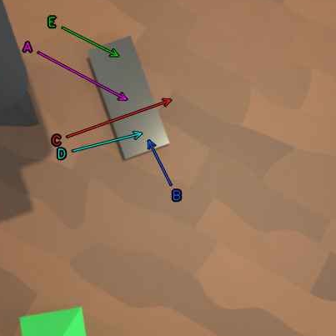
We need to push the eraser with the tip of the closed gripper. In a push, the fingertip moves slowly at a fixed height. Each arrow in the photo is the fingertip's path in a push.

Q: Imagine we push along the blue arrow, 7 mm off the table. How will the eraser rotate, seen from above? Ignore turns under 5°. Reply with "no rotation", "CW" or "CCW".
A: no rotation

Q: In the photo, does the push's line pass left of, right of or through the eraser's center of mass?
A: Through it

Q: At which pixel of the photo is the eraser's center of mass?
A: [128, 99]

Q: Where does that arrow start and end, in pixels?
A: From [170, 184] to [148, 141]
